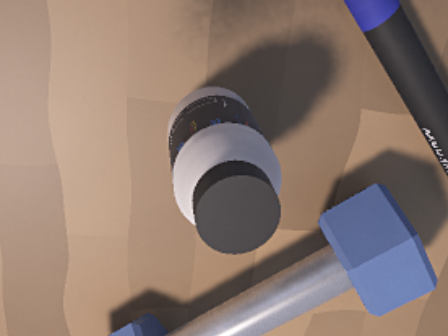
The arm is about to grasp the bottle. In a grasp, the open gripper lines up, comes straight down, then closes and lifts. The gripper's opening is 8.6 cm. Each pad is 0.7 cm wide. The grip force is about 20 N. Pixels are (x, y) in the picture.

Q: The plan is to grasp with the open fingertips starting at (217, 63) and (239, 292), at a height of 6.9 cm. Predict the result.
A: It's held firmly, and lifts cleanly.
